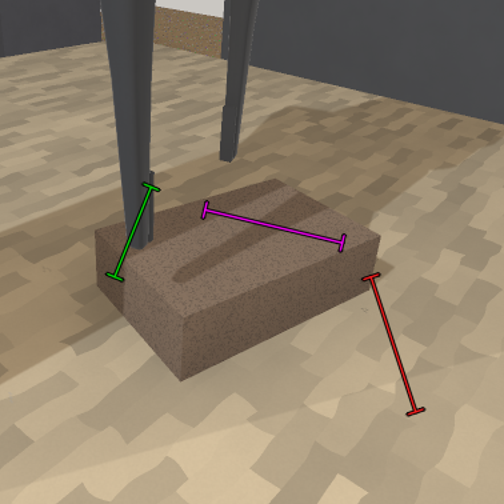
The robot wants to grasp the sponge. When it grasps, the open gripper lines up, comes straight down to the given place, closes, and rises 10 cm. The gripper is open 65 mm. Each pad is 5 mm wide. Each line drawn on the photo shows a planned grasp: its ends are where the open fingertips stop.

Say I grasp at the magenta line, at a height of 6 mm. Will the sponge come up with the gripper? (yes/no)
no
